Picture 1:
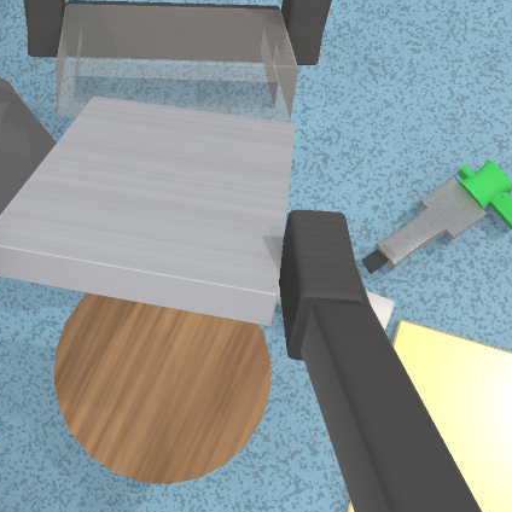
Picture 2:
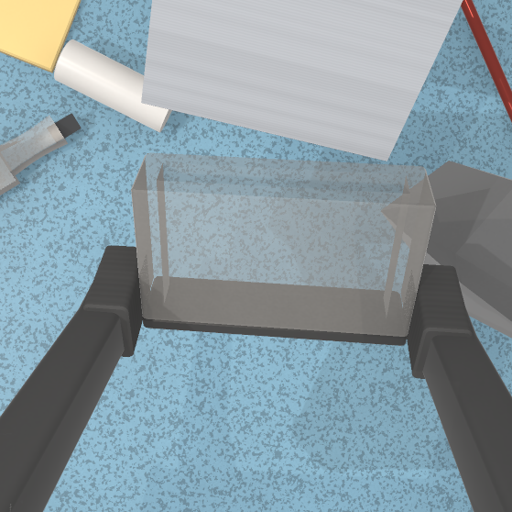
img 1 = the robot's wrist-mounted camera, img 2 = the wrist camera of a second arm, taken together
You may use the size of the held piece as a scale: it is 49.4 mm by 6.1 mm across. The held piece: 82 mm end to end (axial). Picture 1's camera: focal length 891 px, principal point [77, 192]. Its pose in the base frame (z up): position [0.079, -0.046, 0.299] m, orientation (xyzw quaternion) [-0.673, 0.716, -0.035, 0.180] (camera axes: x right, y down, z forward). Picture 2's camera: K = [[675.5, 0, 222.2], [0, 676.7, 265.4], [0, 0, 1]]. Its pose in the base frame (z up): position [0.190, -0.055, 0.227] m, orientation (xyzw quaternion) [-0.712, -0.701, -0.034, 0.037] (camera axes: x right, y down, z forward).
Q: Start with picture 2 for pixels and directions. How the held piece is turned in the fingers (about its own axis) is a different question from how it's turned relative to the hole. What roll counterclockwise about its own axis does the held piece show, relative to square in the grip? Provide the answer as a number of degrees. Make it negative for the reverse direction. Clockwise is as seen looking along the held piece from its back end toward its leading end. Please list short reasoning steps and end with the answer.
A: Across its leading end, its midline runs from [144, 94] to [386, 152]
Square in the fingers, that would run from [143, 96] to [386, 150]
So it's rolled about 1° clockwise
Final answer: -1
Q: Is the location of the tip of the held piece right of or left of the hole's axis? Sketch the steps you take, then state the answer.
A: Leading end at [266, 123], hole at [282, 177]
Gap along the axis ≈ 11.0 mm
Pushed straight in, it lands at [264, 172]
Its miss has a component of 18.2 px left
Scale that way ≈ 4.85 px/mm
Offset = 18.2 / 4.85 = 3.8 mm
Final answer: Left
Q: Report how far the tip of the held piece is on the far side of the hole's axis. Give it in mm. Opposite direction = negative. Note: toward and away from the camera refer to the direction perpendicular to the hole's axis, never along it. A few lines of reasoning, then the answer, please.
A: Picture 2: leading end at [266, 123], hole at [282, 177]
Picture 1: leading end at [191, 121], hole at [174, 92]
Let g be the gap along the axis, d the offset away from picture 2's camera, and s the offset to the right in picture 2
s ≈ -3.7 mm
In picture 2 it looks 10.4 mm out along the axis: 0.87 g + 0.49 d + 0.01 s = 10.4
In picture 1 it looks 7.2 mm out along the axis: 0.49 g + 0.87 d - 0.09 s = 7.2
Solving: g = 11.1 mm, d = 1.7 mm
Final answer: 1.7
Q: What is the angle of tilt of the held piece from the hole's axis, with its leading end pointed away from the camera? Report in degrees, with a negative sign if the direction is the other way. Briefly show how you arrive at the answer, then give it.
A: If it were straight, the held piece would be seen about 65° from end-on
It's seen about 54° from end-on
Its back end leans 65 - 54 = 11° closer to the camera, so its leading end points farther from the camera
Final answer: 11
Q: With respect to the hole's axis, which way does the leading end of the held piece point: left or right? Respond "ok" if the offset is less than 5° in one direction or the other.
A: Left
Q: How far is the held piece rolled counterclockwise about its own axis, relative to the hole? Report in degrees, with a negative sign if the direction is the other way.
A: -1
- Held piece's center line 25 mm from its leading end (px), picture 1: [175, 158]
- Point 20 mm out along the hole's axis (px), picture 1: [177, 134]
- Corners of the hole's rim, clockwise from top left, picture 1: [74, 75], [278, 82], [274, 109], [74, 102]
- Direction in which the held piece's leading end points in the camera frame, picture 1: [0.25, -0.40, 0.88]
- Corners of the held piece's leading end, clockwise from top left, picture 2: [147, 86], [386, 143], [386, 161], [141, 103]
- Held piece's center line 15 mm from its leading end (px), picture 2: [285, 57]
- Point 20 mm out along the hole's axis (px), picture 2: [288, 83]
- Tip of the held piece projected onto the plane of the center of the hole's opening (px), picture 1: [189, 98]
